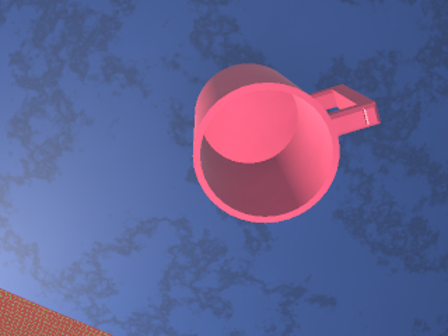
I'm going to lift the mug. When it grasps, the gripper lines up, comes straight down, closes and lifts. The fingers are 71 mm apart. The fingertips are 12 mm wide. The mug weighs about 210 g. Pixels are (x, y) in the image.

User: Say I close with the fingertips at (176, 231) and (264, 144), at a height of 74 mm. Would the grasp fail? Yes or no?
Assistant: No
